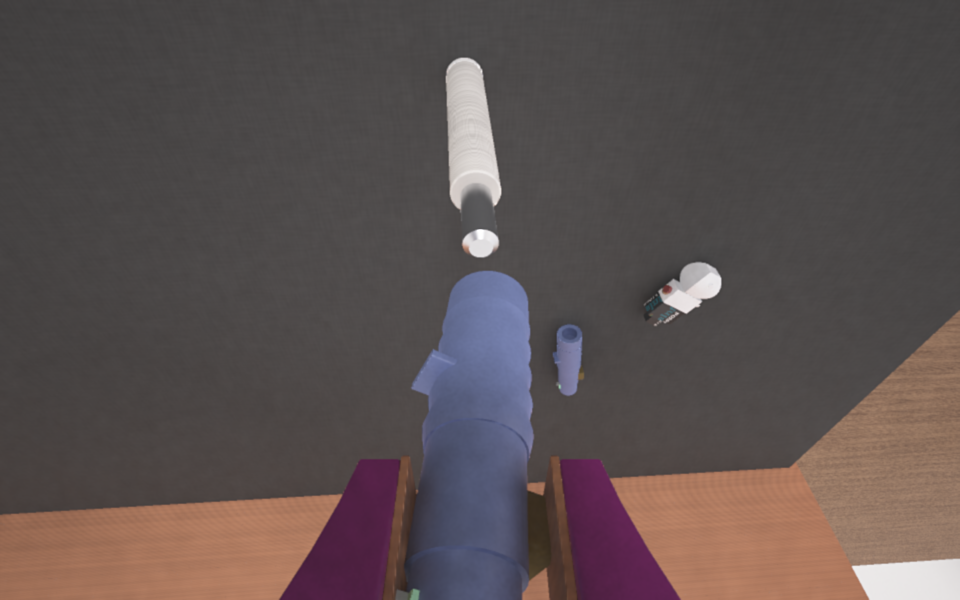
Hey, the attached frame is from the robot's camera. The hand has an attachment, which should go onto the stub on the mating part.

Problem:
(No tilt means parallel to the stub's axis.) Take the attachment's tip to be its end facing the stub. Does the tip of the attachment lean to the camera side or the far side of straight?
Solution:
It leans to the far side, by 11°.

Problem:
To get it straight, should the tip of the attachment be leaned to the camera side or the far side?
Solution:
Lean it 11° to the camera side.

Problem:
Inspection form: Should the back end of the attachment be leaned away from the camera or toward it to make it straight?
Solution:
The back end should be leaned 11° away from the camera.

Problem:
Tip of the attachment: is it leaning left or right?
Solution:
Right.

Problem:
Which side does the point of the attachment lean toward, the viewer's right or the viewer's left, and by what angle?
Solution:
The viewer's right, 6°

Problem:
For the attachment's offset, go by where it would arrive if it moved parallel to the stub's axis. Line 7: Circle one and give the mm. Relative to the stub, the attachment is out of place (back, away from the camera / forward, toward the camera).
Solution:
Forward, toward the camera, 11.0 mm

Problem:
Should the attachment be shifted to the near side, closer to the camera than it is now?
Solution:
No

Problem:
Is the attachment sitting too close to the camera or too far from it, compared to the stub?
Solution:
Too close
